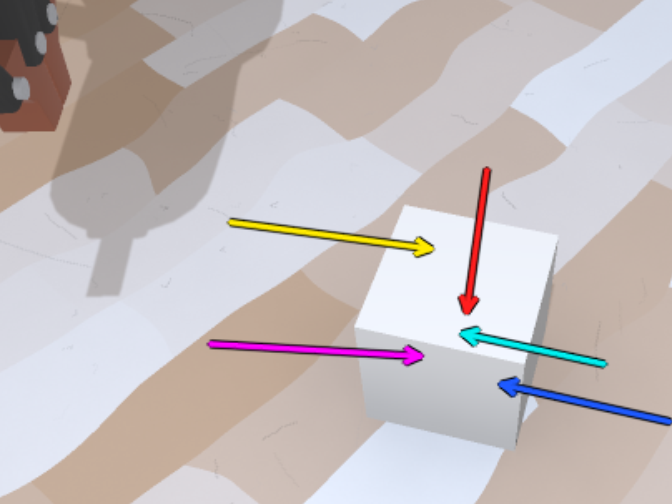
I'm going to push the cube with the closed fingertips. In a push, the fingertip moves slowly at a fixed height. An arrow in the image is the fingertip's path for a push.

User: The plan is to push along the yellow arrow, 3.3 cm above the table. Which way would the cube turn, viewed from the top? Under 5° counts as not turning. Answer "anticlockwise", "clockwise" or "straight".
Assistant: clockwise
